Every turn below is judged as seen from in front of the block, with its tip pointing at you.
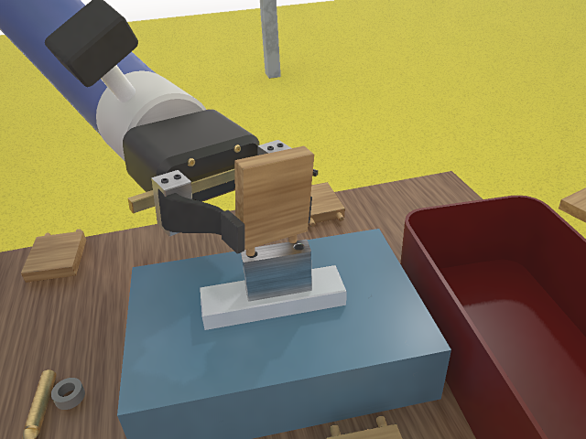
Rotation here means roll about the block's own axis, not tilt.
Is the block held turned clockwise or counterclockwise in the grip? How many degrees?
9.3° counterclockwise
